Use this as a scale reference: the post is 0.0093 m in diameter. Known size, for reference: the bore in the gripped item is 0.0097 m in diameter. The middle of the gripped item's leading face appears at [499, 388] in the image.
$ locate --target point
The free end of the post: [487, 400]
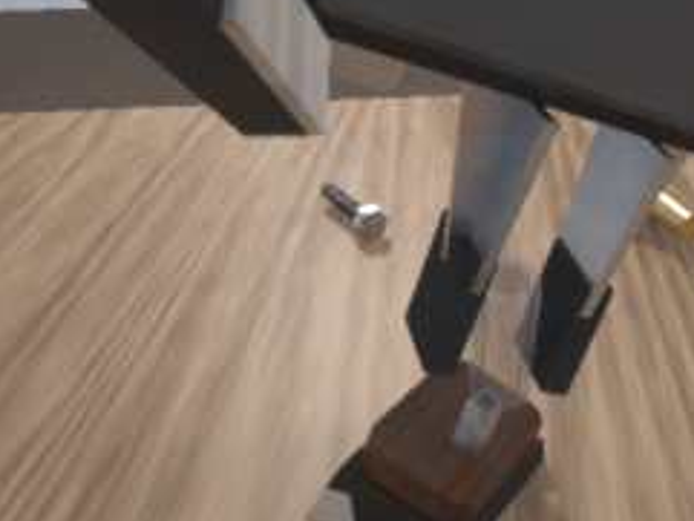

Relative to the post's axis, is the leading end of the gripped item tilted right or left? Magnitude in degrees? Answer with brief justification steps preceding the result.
Leading end at [499, 388]
30 mm back along its center line: [506, 304]
If it were straight, that would be at [540, 301]
The difference has a component of 29.4 px left
At about 4.33 px/mm, that's 29.4 / 4.33 = 6.8 mm
Its back end leans asin(6.8 / 30) = 13° that way, so its leading end points right
So: right, 13°
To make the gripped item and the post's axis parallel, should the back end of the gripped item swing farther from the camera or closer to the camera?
farther
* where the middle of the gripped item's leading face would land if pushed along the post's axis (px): [493, 401]
